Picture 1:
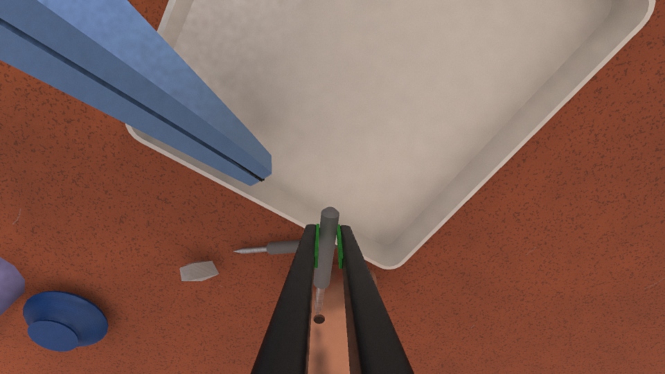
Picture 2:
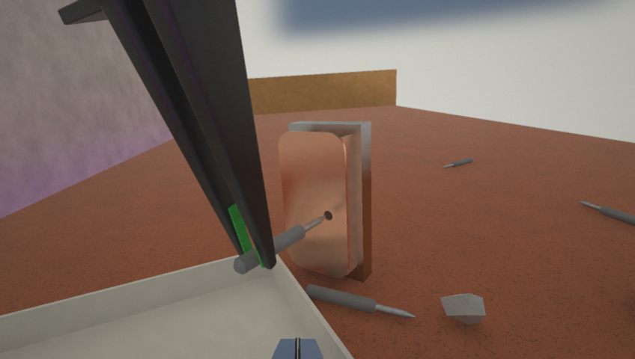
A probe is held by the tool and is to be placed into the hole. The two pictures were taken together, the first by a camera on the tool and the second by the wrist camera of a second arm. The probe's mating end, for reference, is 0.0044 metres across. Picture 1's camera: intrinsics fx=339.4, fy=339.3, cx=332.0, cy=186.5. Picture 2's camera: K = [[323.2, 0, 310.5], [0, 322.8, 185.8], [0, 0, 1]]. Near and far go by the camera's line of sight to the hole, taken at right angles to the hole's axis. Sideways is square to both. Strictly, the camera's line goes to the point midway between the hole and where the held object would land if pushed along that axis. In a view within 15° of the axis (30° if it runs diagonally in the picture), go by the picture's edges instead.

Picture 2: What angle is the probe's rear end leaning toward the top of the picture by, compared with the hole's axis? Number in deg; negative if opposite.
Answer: 2

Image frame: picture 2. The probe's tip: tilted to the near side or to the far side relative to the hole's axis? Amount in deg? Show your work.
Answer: If it were straight, the probe would be seen about 39° from end-on
It's seen about 43° from end-on
Its rear end leans 43 - 39 = 4° to the far side, so its tip points to the near side
=> near side, 4 degrees

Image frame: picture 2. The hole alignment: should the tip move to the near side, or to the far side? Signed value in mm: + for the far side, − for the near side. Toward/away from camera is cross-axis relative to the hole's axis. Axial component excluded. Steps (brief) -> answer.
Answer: Picture 2: tip at (325, 216), hole at (328, 215)
Picture 1: tip at (317, 315), hole at (319, 319)
Let g be the gap along the axis, d the offset away from picture 2's camera, and s the offset downward in picture 2
s ≈ -0.4 mm
In picture 2 it looks 1.5 mm out along the axis: 0.63 g + 0.78 d = 1.5
In picture 1 it looks -1.2 mm across the axis (right is positive): 0.79 d - 0.61 s = -1.2
Solving: g = 4.6 mm, d = -1.8 mm
=> 1.8
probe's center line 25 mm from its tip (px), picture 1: (321, 283)
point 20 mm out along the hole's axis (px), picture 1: (319, 294)
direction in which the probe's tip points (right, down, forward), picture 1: [-0.11, 0.87, 0.49]
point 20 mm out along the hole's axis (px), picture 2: (310, 227)
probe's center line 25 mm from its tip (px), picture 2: (300, 231)
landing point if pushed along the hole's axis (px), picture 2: (329, 213)
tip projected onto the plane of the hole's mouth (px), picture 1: (316, 321)
